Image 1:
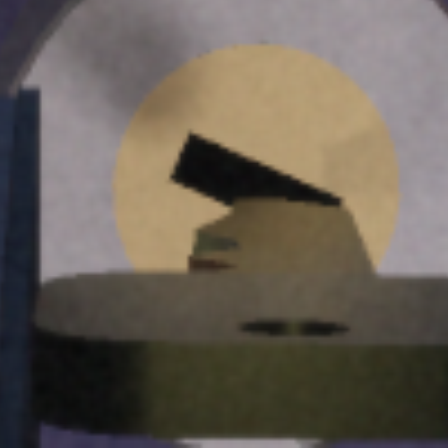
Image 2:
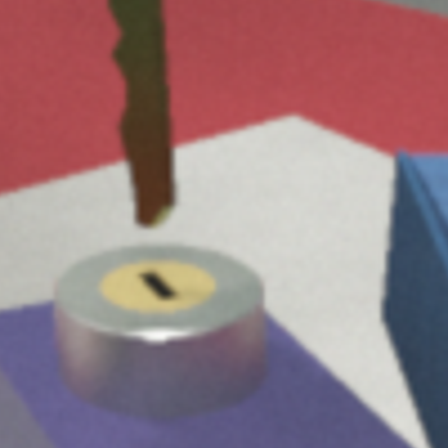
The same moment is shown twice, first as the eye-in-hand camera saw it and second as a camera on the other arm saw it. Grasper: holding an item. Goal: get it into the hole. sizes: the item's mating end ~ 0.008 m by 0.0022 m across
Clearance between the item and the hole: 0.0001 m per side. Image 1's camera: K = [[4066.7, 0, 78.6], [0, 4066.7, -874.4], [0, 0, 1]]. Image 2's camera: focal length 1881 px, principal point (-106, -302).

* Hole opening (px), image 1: (256, 189)
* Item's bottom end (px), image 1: (260, 224)
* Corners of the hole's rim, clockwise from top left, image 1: (189, 131), (344, 199), (323, 248), (168, 179)
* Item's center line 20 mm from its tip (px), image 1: (273, 282)
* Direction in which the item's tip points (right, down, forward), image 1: [0.02, 0.15, 0.99]
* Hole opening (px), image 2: (157, 285)
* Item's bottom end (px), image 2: (149, 225)
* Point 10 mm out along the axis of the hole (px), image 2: (153, 207)
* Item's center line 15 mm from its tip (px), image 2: (140, 103)
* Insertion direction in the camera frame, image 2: [0.07, 0.99, 0.12]
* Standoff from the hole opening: 8 mm
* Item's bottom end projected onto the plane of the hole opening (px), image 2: (152, 284)
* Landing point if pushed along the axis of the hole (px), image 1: (241, 192)
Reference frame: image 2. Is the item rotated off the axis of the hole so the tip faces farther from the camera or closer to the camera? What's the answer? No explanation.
Closer
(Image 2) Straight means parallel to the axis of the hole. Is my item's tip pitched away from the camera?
No.
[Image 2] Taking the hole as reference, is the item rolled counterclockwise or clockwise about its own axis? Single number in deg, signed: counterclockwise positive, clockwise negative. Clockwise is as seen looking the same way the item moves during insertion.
23
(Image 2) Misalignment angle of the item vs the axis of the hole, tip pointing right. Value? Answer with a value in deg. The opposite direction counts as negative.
1
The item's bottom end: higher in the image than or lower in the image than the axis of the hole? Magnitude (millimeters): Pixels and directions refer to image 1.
0 mm
